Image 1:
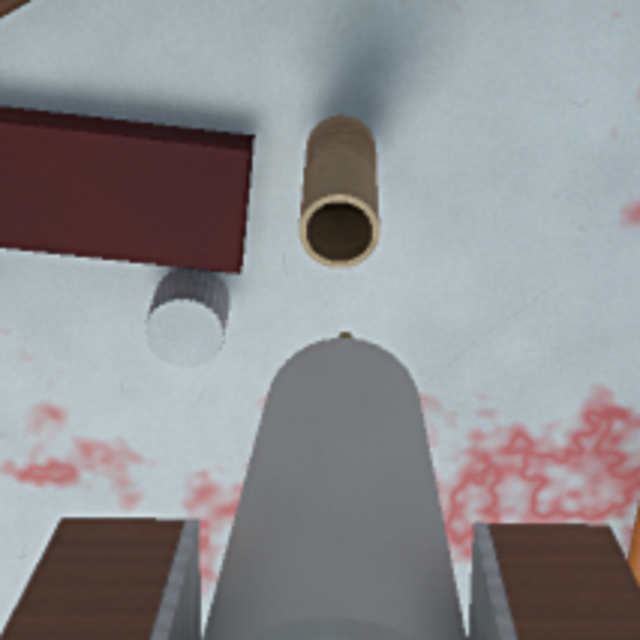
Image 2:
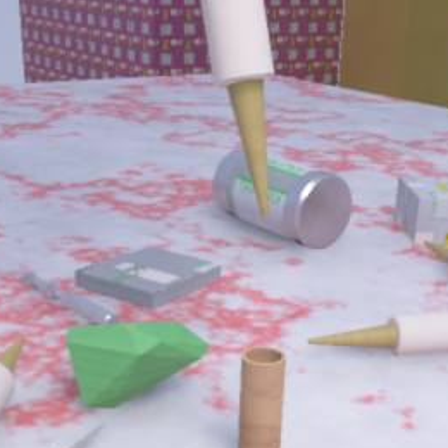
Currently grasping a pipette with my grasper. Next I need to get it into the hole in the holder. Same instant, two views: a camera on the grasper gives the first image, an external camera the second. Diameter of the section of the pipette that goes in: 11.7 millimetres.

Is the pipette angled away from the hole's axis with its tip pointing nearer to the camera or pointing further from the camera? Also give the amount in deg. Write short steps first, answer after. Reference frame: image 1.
If it were straight, the pipette would be seen about 30° from end-on
It's seen about 12° from end-on
Its rear end leans 30 - 12 = 18° nearer to the camera, so its tip points further from the camera
Final answer: 18 deg further

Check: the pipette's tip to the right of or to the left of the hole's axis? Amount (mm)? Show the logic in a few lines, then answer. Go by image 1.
Tip at (345, 338), hole at (339, 232)
Gap along the axis ≈ 47.0 mm
Pushed straight in, it lands at (346, 213)
Its miss has a component of 7.1 px to the right
Scale that way ≈ 5.37 px/mm
Offset = 7.1 / 5.37 = 1.3 mm
Final answer: 1.3 mm right

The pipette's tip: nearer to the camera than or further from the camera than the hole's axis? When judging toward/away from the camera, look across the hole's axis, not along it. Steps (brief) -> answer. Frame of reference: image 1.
Image 1: tip at (345, 338), hole at (339, 232)
Image 2: tip at (265, 216), hole at (263, 355)
Let g be the gap along the axis, d the offset away from image 1's camera, and s the offset to the right in image 1
s ≈ 1.3 mm
In image 1 it looks 16.3 mm out along the axis: 0.42 g + 0.91 d - 0.01 s = 16.3
In image 2 it looks 44.3 mm out along the axis: 0.91 g - 0.31 d + 0.28 s = 44.3
Solving: g = 47.0 mm, d = -3.8 mm
Final answer: nearer
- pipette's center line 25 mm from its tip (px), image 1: (344, 378)
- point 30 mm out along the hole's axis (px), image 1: (337, 308)
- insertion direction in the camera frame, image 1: [-0.01, -0.48, 0.88]
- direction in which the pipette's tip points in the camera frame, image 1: [0.00, -0.20, 0.98]
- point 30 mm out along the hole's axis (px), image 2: (267, 271)
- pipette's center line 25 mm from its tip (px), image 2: (253, 135)
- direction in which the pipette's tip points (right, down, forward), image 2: [0.16, 0.96, 0.22]
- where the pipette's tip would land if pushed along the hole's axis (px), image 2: (259, 350)

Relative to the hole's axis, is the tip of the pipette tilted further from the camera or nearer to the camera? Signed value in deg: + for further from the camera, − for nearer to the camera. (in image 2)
-13

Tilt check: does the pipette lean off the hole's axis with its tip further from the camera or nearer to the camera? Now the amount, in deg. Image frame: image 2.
13 deg nearer
